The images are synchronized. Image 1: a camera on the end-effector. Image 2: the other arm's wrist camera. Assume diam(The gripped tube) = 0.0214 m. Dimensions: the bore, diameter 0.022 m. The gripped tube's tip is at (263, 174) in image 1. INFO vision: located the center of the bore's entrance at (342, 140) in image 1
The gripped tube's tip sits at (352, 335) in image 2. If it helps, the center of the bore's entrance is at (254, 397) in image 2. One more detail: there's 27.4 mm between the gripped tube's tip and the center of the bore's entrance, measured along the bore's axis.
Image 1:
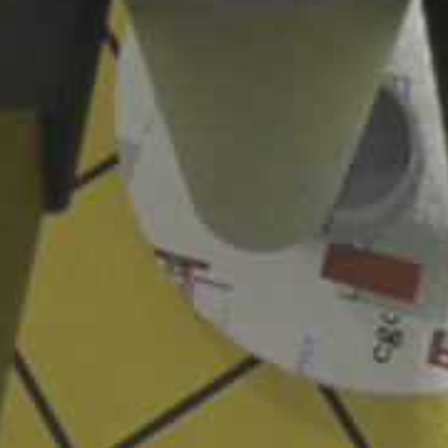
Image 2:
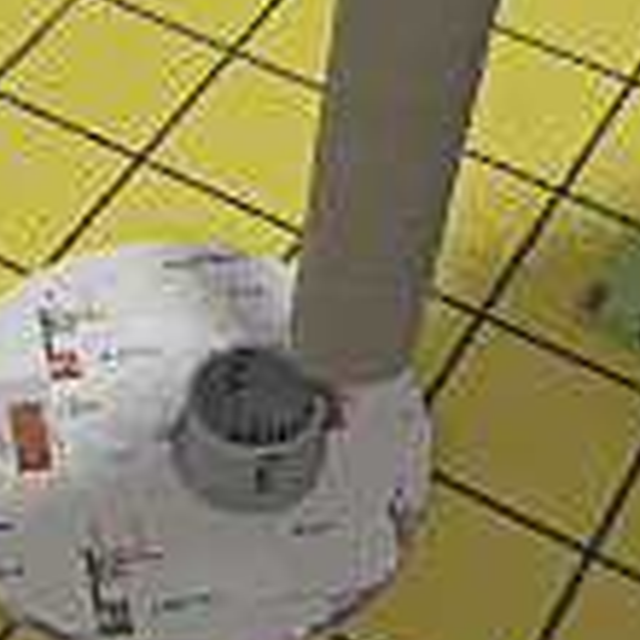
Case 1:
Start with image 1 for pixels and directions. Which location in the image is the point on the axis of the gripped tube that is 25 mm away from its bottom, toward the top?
(263, 145)
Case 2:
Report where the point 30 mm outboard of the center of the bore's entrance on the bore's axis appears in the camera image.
(353, 105)
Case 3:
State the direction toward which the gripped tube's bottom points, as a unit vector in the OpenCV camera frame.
[0.00, 0.32, 0.95]
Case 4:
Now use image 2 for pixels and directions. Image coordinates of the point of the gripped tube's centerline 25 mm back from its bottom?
(372, 233)
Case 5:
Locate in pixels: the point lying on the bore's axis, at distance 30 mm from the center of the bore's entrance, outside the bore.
(268, 290)
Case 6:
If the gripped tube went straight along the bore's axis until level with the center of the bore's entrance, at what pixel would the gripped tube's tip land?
(334, 431)
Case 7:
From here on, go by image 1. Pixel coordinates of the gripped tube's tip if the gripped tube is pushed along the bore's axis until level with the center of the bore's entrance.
(263, 199)
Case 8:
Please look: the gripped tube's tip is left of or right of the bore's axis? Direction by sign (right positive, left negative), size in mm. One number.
-13
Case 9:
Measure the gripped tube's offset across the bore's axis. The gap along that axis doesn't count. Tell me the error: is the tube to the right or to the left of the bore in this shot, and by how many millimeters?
To the left, 13 millimeters
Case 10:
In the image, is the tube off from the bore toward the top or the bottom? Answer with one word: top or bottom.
bottom
